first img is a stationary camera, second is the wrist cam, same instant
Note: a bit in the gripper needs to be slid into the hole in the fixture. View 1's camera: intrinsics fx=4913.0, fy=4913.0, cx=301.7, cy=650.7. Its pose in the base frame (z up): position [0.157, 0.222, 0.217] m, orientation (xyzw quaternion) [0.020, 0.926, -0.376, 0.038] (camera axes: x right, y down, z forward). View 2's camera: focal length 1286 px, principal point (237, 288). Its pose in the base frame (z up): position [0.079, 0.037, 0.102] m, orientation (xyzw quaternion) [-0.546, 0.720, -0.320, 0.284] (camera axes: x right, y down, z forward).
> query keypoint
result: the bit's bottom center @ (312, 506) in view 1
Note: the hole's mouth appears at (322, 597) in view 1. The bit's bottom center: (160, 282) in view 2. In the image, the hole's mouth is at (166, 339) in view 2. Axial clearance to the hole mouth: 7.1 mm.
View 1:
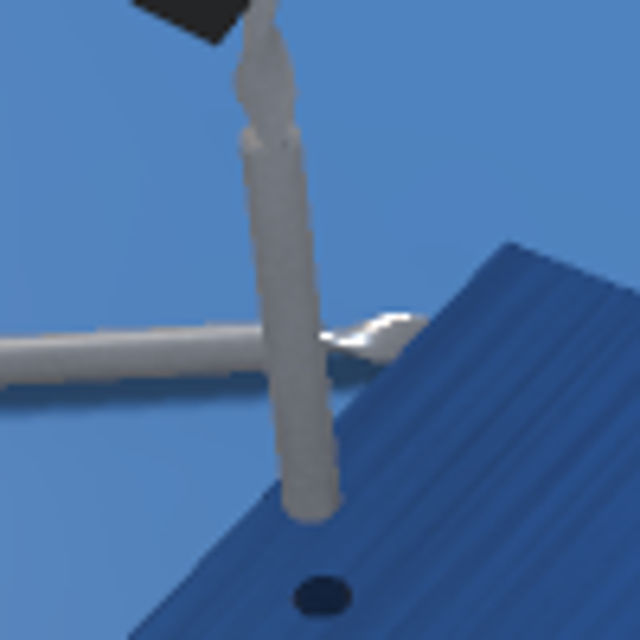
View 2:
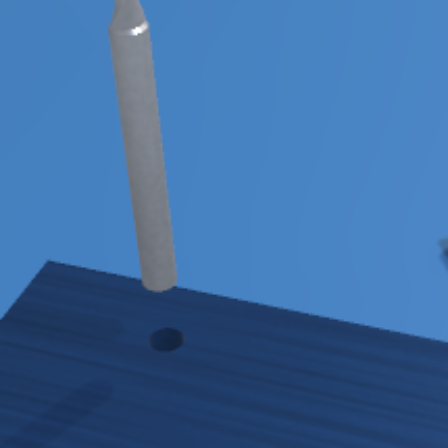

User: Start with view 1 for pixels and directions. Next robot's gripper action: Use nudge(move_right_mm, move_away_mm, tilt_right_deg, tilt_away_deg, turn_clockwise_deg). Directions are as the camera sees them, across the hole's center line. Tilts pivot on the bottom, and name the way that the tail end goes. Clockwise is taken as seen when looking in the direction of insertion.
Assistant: nudge(0.0, -0.1, 0, 0, 0)
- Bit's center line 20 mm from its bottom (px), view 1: (281, 232)
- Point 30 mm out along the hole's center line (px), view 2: (130, 64)
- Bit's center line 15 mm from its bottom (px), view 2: (143, 146)
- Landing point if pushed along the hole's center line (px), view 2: (167, 339)
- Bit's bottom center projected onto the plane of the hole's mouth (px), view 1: (323, 595)
